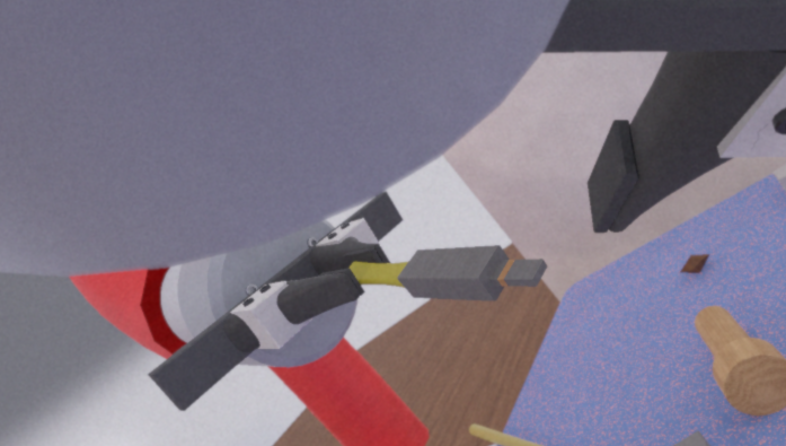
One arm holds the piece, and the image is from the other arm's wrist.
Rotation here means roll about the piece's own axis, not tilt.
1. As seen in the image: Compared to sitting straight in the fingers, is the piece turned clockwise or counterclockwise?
counterclockwise
